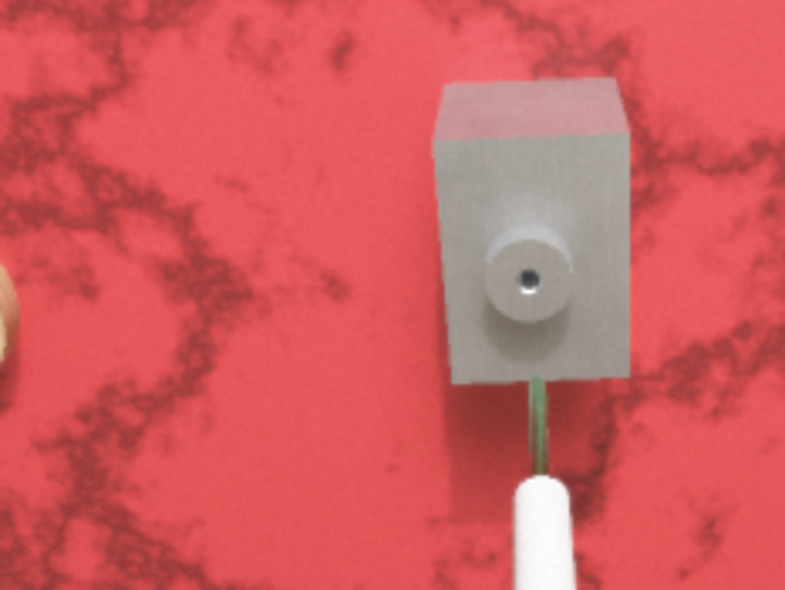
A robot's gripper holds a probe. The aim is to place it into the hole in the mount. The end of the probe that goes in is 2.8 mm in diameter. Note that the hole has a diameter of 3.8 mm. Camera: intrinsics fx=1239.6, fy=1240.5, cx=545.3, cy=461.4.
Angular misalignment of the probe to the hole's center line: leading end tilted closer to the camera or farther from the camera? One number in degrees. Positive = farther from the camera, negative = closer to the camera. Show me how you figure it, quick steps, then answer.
If it were straight, the probe would be seen about 27° from end-on
It's seen about 27° from end-on
Its tail end leans 27 - 27 = 0°
=> 0
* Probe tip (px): (536, 374)
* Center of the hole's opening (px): (529, 281)
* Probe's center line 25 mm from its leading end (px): (539, 453)
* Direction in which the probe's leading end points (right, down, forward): [-0.02, -0.51, 0.86]
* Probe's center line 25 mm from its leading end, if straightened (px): (538, 453)
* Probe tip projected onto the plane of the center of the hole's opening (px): (534, 281)
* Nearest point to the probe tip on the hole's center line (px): (530, 374)
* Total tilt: 0°
